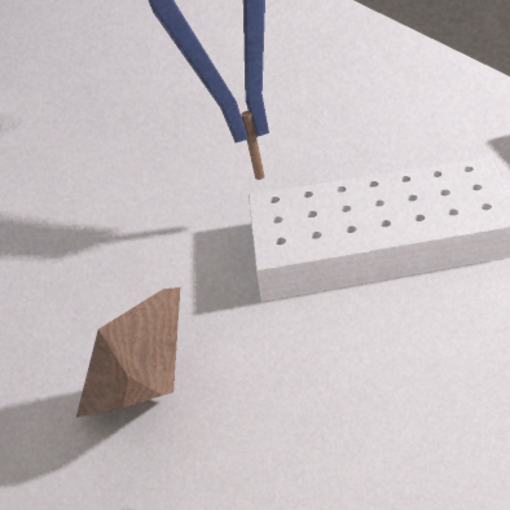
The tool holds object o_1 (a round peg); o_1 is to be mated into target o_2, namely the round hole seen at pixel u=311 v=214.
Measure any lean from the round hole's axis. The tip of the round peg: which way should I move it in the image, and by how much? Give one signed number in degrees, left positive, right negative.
3°
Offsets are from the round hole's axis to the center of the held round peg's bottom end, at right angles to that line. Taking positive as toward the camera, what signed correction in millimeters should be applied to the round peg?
+27.0 mm
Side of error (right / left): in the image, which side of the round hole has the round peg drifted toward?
Left
